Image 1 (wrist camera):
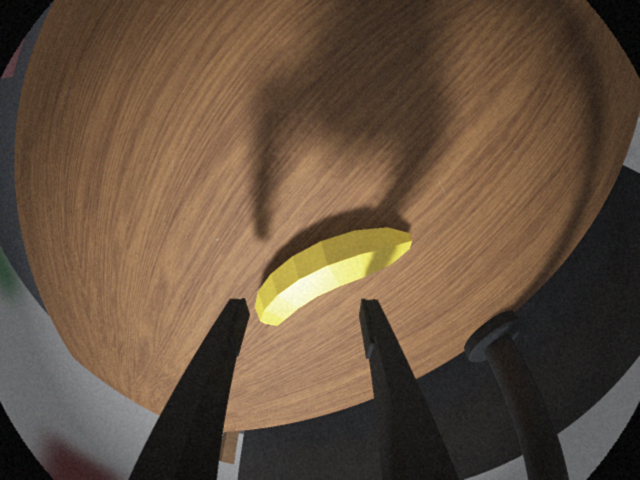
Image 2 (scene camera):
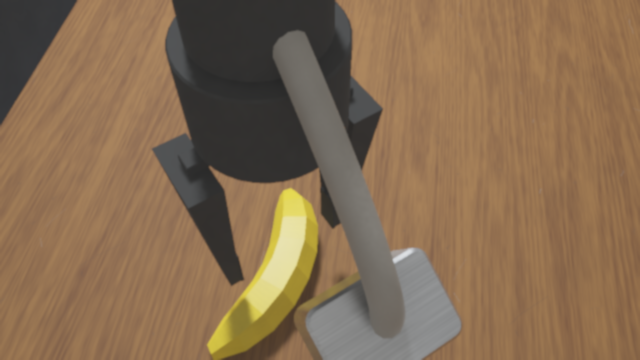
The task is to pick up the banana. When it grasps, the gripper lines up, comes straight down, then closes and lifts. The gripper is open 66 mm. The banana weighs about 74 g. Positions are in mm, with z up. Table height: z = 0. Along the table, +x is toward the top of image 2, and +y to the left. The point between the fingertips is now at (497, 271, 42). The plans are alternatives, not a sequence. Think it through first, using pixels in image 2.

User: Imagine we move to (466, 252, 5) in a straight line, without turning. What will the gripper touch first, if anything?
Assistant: Path of the gripper's tip: (283, 245) to (314, 313)
Height above the table: 42 mm to 5 mm
After 19 mm, a finger hits the banana at (248, 293).
Answer: The banana

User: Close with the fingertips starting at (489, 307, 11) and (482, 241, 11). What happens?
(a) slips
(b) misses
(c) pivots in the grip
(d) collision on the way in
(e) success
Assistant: Open fingertips: (233, 278) and (329, 288)
Their height above the table: 11 mm
Way in: clear.
The fingers overlap it by 18 mm from their tips.
Width at the pads: 40 mm
Once gripped, the pads press on it about 5° from head-on.
Weight: about 74 g
Center of mass: (277, 269), 9 mm horizontally from the middle of where it's gripped
The pads can hold that.
Answer: e
